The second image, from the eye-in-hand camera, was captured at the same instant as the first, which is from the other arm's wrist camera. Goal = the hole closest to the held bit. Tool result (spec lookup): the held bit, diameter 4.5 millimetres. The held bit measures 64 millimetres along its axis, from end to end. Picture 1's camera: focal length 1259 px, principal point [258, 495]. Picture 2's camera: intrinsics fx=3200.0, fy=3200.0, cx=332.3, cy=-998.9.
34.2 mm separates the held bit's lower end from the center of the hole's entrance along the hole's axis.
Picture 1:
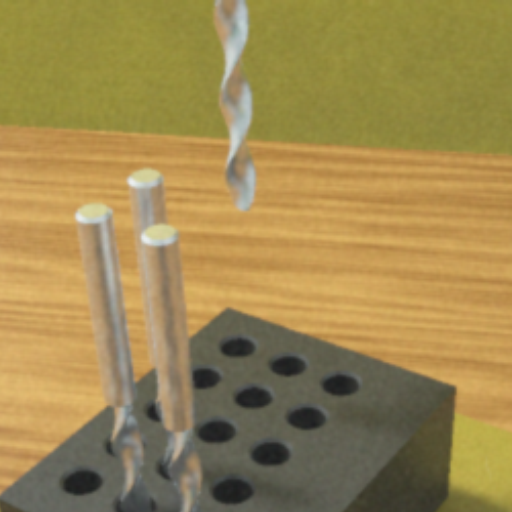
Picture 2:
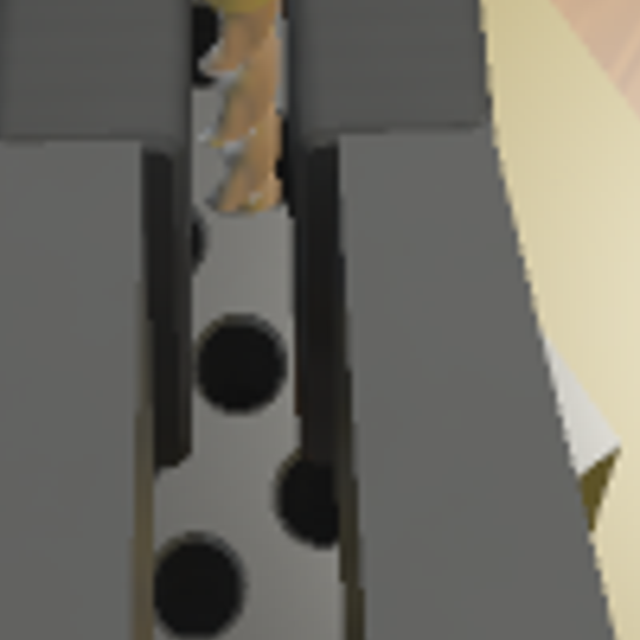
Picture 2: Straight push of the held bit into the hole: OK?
Yes. It's lined up and straight, so slide it straight in.
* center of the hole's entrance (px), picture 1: [253, 395]
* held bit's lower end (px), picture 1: [241, 204]
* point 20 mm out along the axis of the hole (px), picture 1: [247, 289]
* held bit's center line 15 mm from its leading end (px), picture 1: [235, 104]
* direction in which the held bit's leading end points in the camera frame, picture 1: [0.04, 0.75, 0.66]
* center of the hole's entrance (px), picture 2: [239, 364]
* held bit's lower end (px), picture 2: [241, 198]
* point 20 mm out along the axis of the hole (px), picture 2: [237, 273]
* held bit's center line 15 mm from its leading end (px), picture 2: [240, 111]
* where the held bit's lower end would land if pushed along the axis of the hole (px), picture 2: [244, 362]
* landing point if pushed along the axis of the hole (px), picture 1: [252, 394]
